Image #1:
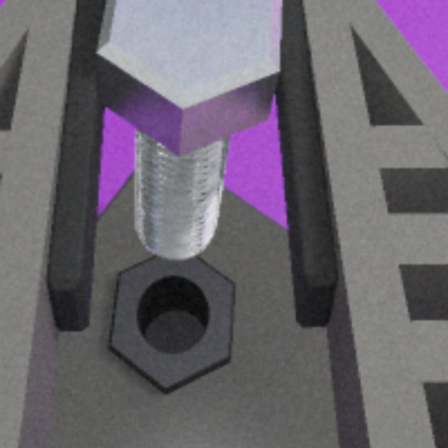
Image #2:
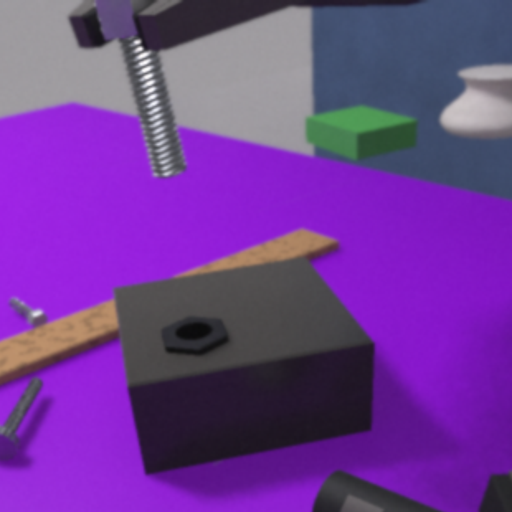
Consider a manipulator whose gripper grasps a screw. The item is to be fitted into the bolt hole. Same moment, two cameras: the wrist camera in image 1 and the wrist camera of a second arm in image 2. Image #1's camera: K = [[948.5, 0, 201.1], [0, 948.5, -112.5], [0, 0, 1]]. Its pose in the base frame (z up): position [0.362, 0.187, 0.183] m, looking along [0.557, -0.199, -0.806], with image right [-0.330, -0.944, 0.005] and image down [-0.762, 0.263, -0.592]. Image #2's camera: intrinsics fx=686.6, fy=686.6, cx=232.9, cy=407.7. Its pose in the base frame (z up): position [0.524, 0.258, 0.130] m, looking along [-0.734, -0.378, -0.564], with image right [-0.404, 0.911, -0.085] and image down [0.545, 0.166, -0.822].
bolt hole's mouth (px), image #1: (173, 314)
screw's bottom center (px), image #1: (175, 222)
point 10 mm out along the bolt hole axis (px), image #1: (171, 295)
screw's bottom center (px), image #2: (170, 172)
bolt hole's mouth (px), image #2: (193, 331)
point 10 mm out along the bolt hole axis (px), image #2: (189, 294)
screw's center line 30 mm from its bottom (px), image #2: (132, 20)
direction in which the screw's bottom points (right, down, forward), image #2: [0.19, 0.79, 0.59]
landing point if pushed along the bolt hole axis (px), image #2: (191, 329)
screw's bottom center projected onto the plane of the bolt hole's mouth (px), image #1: (180, 314)
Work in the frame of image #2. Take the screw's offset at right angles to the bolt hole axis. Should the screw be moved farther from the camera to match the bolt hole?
No
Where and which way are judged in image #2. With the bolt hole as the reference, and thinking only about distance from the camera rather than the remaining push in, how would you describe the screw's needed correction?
Closer to the camera
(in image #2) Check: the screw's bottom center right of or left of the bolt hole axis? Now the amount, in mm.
left, 0.6 mm
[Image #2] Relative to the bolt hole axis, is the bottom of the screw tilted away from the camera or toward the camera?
away
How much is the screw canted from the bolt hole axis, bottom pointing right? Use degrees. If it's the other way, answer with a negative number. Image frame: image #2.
6
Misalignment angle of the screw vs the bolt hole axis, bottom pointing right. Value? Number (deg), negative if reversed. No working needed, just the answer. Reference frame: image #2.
6
